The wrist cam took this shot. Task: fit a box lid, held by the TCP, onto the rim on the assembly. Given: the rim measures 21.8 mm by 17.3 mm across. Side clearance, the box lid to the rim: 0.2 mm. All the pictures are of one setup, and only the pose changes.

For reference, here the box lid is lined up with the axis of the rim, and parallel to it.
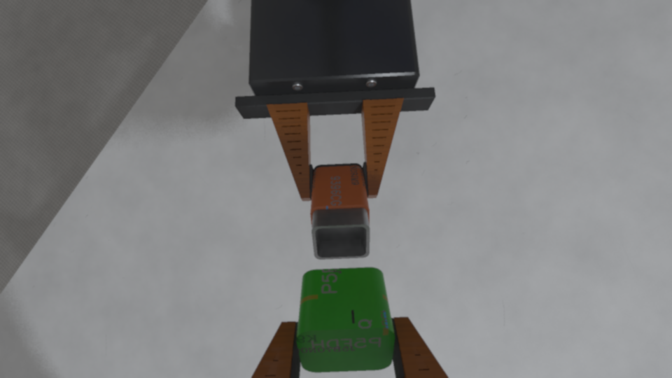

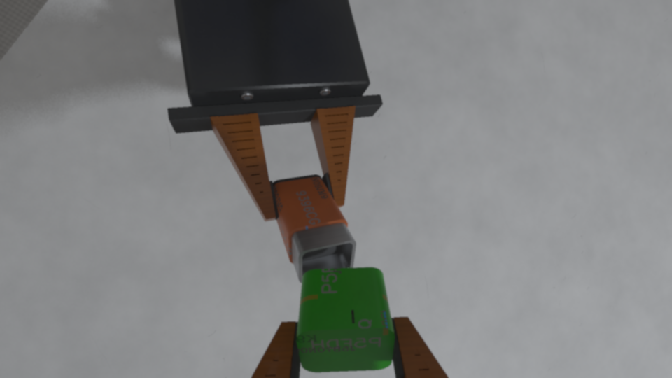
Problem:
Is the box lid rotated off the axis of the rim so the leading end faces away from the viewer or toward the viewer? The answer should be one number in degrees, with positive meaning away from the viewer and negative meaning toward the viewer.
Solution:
8

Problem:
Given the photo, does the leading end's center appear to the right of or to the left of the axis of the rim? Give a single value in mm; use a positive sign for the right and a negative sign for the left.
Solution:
1.0

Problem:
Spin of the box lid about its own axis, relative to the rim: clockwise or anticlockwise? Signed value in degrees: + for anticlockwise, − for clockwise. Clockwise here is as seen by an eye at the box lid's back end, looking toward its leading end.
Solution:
6
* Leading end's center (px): (343, 289)
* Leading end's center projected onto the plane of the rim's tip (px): (327, 255)

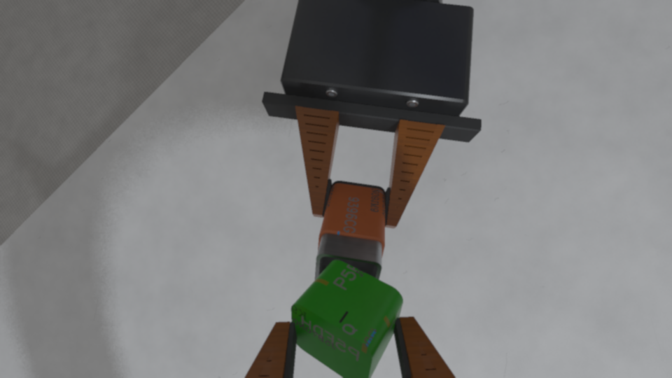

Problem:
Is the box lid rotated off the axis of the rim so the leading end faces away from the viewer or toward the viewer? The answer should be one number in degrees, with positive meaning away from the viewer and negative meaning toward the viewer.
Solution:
1

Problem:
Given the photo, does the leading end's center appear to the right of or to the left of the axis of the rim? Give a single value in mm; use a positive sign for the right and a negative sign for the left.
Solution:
5.9

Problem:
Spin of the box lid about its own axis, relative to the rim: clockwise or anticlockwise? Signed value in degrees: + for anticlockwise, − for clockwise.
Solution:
2
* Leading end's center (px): (363, 295)
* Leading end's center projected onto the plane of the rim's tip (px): (364, 278)

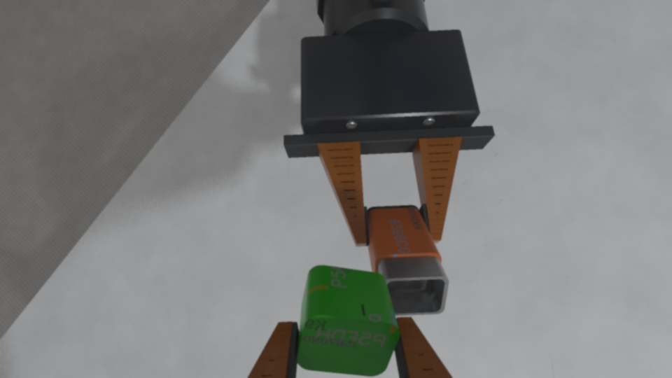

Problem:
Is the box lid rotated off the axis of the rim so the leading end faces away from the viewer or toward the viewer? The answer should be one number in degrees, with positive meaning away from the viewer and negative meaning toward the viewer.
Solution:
2

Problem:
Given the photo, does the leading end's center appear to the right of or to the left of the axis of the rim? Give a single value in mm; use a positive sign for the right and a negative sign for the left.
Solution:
-22.9

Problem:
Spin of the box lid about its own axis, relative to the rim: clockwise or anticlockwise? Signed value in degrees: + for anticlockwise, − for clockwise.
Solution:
-14
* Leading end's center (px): (343, 293)
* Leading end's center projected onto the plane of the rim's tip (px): (343, 290)

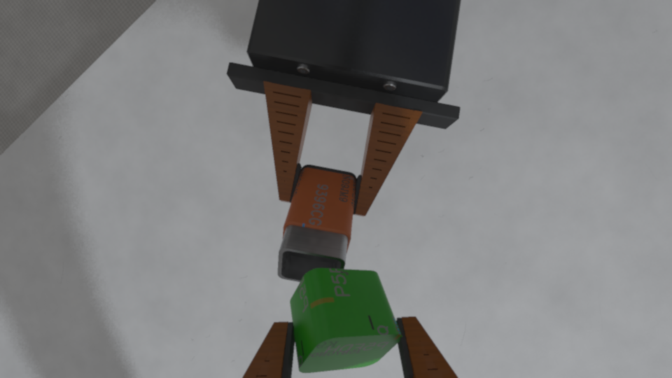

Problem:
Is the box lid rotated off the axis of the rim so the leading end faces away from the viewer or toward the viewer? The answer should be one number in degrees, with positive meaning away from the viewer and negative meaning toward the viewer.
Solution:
0

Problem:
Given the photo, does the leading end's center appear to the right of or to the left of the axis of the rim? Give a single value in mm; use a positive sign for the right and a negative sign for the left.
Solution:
8.7

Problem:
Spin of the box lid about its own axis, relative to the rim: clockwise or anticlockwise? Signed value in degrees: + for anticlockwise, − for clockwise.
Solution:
-14
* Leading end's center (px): (334, 288)
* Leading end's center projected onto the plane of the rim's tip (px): (336, 272)

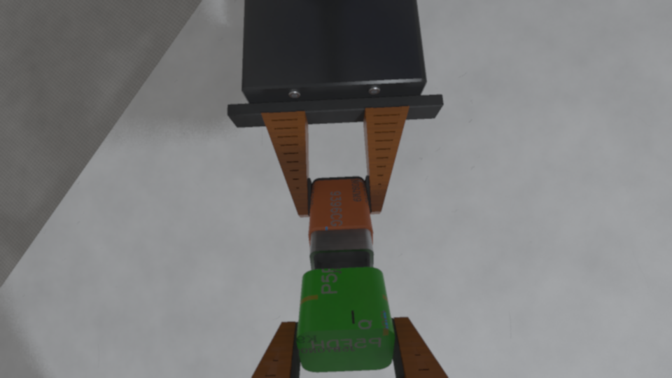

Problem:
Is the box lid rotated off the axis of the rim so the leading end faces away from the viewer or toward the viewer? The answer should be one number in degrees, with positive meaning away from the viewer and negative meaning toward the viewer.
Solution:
0

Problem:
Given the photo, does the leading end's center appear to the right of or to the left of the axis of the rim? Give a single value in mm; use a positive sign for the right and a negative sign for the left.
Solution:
0.0

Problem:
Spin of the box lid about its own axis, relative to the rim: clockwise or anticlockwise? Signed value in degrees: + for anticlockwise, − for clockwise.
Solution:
0
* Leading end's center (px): (343, 289)
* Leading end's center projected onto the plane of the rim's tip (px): (342, 267)

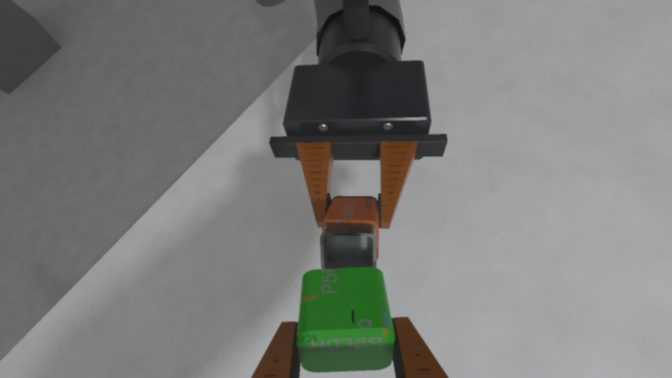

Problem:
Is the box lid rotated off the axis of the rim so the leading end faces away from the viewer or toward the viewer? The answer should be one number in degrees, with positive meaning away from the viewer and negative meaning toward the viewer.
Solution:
-17

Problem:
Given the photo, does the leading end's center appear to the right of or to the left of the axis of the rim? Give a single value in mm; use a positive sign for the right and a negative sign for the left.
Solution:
0.3

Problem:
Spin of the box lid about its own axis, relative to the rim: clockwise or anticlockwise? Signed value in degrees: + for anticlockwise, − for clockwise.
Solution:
0
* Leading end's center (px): (343, 289)
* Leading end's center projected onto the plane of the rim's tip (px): (348, 258)

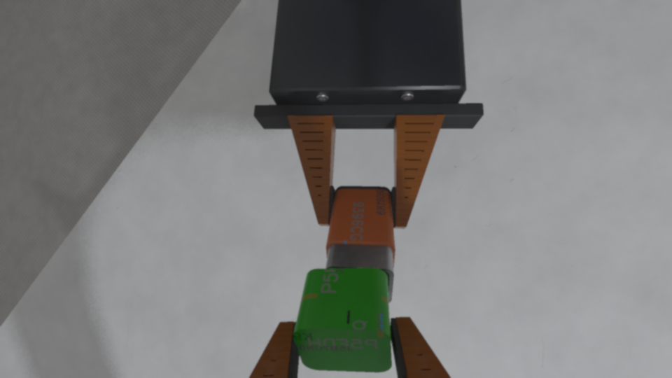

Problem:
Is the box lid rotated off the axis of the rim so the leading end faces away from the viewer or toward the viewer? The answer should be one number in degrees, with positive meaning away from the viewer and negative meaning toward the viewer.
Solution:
0

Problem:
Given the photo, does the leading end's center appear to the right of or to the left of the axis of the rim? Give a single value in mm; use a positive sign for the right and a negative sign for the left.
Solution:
-3.4

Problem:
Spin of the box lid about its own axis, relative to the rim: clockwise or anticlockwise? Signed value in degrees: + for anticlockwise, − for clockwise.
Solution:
5
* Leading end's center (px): (348, 289)
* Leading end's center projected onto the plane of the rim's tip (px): (348, 285)
